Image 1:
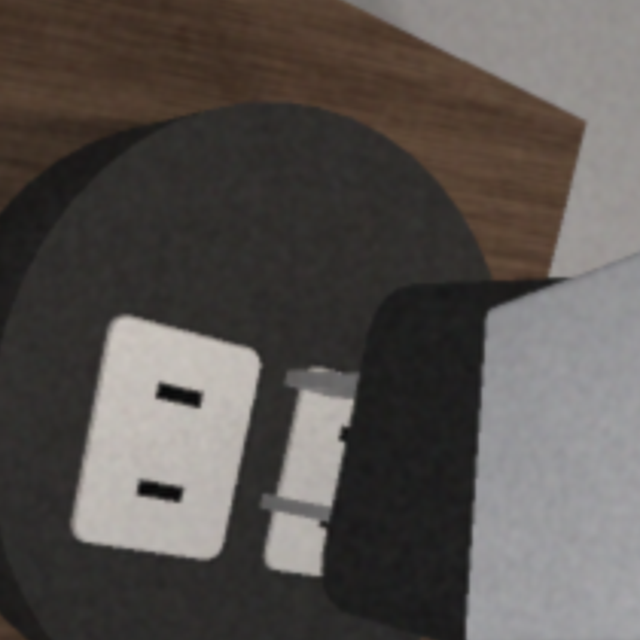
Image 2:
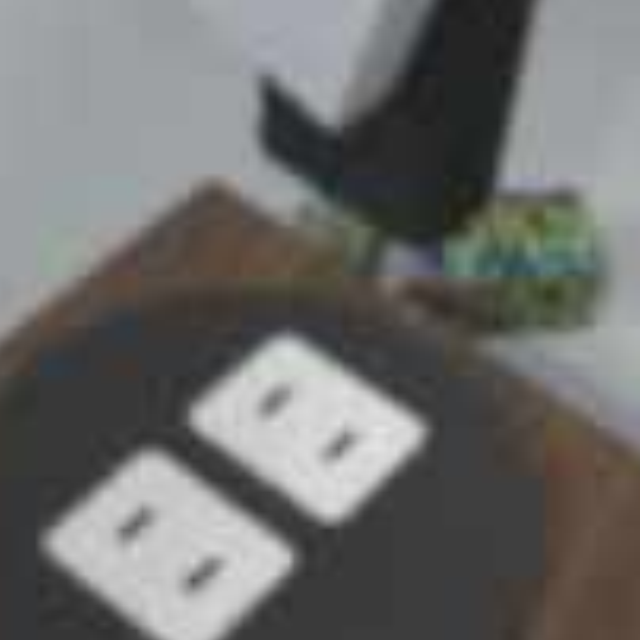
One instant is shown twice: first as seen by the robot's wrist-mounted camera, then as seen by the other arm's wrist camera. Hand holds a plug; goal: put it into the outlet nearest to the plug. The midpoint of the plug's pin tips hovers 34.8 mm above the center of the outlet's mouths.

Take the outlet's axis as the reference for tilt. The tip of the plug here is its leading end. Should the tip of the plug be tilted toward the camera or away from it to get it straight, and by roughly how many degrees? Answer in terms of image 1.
Away from the camera, 2°
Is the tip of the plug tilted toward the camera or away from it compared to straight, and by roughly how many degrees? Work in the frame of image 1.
Toward the camera, 2°
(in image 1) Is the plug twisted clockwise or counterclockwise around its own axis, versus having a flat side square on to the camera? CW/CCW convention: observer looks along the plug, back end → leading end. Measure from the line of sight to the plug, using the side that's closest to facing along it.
clockwise
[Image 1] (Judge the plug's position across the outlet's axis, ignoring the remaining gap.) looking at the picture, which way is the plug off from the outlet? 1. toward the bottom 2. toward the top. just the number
2
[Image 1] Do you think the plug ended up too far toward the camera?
Yes
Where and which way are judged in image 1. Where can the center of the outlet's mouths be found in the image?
(169, 443)
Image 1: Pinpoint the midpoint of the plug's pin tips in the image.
(295, 444)
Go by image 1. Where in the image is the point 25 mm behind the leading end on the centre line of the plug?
(468, 467)
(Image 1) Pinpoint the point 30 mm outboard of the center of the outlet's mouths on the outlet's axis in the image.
(300, 473)
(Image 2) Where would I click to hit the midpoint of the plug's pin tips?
(362, 257)
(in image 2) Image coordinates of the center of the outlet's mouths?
(307, 423)
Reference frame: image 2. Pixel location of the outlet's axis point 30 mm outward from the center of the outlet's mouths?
(320, 290)
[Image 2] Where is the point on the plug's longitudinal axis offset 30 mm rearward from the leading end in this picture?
(384, 98)
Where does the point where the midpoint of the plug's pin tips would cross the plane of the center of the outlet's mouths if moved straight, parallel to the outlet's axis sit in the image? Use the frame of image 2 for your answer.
(343, 414)
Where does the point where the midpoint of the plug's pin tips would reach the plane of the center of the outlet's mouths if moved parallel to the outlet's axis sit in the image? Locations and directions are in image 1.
(142, 414)
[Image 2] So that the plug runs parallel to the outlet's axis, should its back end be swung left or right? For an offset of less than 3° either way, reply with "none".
none
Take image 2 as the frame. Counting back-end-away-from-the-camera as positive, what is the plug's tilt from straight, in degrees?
-3 degrees
